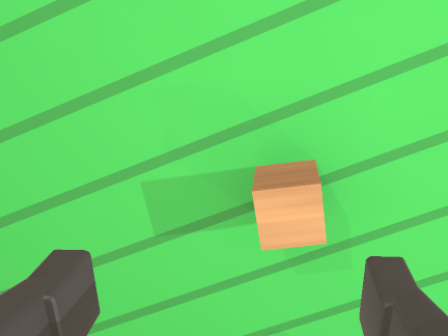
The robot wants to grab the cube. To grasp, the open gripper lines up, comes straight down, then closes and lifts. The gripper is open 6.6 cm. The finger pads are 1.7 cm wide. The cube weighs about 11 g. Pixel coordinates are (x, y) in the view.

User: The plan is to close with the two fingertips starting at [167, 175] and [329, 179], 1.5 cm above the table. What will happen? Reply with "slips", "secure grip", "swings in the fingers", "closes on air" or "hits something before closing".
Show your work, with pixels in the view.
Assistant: Way in: clear.
The fingers overlap it by 1.2 cm from their tips.
Width at the pads: 2.7 cm
Once gripped, the pads press on it about 5° from head-on.
Weight: about 11 g
Center of mass: [289, 203], 1.0 cm horizontally from the middle of where it's gripped
The pads can hold that.
Answer: secure grip
